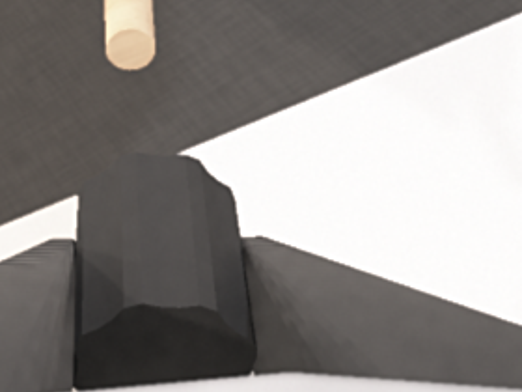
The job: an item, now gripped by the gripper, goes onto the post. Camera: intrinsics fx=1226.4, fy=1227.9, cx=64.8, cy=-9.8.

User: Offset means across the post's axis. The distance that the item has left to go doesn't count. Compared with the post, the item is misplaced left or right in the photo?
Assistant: Right
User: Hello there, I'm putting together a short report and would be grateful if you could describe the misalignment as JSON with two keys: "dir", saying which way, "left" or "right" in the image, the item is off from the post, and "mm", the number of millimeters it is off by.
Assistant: {"dir": "right", "mm": 1.6}
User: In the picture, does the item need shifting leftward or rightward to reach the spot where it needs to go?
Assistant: It needs shifting leftward.
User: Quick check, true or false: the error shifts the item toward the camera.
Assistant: False
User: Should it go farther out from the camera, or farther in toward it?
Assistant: Farther in toward the camera, 3.1 mm.
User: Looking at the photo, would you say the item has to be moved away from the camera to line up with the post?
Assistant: No
